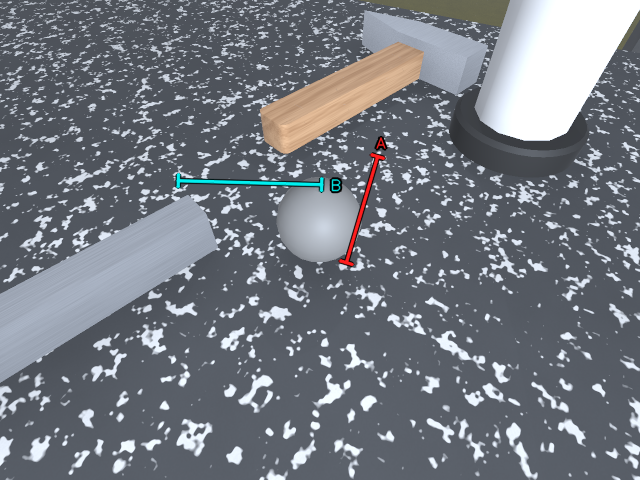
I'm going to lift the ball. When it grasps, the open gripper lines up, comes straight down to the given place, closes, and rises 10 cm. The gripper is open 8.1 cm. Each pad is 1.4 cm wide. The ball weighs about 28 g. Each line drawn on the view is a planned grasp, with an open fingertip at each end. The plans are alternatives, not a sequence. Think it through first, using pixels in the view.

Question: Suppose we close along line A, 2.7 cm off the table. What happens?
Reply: Open fingertips: (346, 262) and (377, 156)
Way in: clear.
The fingers overlap it by 1.2 cm from their tips.
They only catch its edge, so the first finger pushes it aside.
Answer: A finger catches its edge, and pushes it aside.

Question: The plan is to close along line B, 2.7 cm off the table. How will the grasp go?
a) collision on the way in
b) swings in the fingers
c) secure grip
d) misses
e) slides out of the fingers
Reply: Open fingertips: (178, 180) and (321, 184)
Way in: a finger hits the ball at (322, 178).
Answer: a
